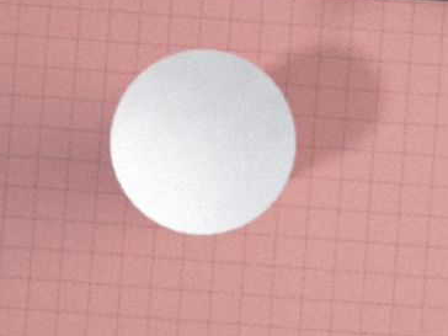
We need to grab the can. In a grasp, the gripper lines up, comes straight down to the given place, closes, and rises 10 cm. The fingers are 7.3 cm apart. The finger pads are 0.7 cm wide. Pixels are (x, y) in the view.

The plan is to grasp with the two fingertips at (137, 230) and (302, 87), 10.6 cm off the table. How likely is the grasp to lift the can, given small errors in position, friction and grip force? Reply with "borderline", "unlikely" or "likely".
likely
